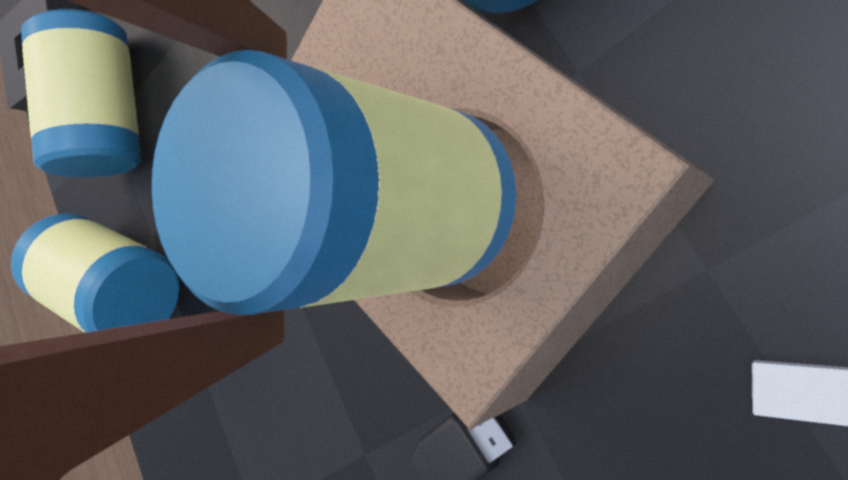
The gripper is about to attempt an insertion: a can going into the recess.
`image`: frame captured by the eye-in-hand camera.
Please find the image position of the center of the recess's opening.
x=450, y=207
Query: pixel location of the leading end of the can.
x=441, y=198
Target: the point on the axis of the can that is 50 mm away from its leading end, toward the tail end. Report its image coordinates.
x=262, y=185
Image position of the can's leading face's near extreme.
x=511, y=205
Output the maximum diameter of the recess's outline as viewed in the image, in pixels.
187 px
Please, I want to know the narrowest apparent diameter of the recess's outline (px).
160 px
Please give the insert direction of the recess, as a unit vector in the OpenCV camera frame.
[0.54, 0.01, 0.84]
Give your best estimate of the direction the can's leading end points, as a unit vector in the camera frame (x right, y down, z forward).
[0.55, -0.01, 0.84]
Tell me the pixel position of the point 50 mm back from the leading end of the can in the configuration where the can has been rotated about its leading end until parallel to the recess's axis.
x=266, y=178
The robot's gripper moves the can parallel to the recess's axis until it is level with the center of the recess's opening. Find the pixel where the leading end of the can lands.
x=460, y=200
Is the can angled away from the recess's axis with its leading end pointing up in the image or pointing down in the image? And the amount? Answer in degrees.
Up, 1 degree
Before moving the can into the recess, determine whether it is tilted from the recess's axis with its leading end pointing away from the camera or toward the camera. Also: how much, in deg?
Toward, 1 degree
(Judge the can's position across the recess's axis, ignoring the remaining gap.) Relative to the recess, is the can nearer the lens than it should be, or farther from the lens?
Nearer
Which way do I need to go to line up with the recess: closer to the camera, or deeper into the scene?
Deeper into the scene.
